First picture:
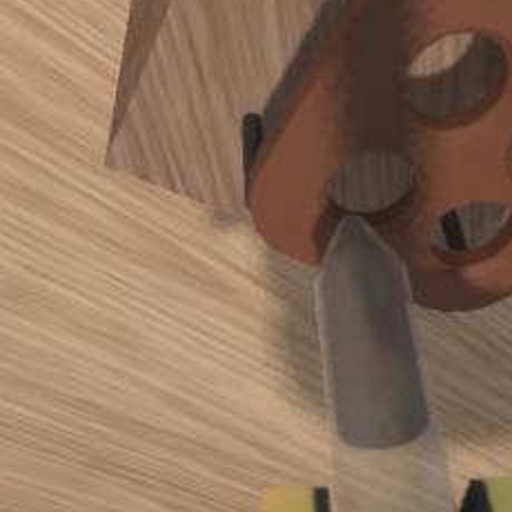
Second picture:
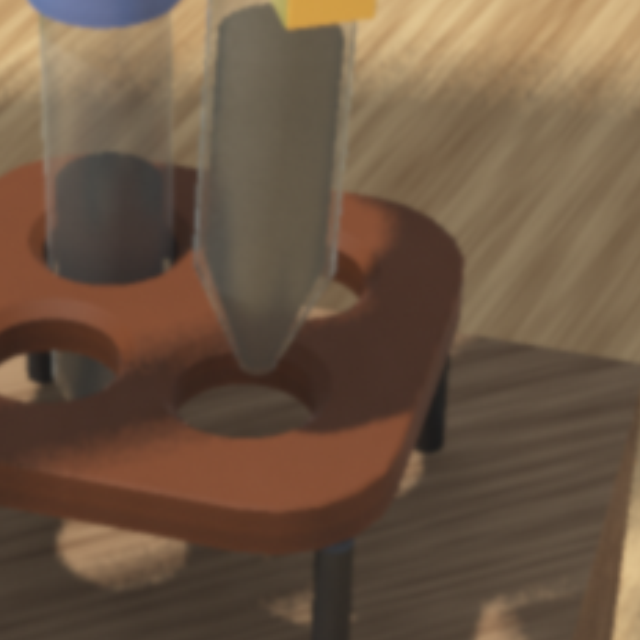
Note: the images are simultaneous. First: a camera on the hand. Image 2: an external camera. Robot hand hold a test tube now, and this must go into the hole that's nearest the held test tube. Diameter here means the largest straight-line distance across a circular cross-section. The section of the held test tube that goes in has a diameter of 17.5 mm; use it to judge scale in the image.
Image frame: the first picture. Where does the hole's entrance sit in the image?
(373, 198)
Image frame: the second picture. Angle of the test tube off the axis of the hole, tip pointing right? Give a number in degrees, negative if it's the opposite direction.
-3
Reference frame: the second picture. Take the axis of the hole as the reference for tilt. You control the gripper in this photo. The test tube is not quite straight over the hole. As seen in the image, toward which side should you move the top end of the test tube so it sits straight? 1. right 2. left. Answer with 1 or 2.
2
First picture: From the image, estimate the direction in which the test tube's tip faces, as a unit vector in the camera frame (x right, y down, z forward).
[-0.04, -0.82, 0.57]
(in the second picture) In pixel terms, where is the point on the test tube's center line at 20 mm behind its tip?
(266, 233)
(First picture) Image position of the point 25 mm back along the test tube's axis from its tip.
(366, 318)
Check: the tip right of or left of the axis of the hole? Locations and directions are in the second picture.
right
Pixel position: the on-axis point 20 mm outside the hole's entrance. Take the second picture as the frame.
(246, 257)
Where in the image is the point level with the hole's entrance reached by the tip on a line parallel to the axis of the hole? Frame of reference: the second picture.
(256, 408)
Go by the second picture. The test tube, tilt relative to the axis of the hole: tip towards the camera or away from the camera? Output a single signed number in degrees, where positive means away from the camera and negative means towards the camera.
-1
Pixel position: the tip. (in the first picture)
(351, 222)
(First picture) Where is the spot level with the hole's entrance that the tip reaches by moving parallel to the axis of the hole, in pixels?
(347, 200)
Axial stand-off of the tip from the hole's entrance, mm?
7.1 mm
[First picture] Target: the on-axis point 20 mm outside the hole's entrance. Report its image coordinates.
(387, 265)
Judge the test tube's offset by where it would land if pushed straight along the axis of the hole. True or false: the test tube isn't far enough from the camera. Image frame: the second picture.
True
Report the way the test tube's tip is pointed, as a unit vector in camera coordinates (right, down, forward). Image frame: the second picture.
[-0.04, 0.79, 0.61]
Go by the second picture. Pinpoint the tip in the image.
(256, 364)
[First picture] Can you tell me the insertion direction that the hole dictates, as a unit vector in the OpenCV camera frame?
[-0.04, -0.79, 0.61]
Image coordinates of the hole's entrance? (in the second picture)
(244, 383)
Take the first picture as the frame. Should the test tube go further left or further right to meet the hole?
right
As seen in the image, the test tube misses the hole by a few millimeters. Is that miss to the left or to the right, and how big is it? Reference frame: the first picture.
To the left, 5.3 mm
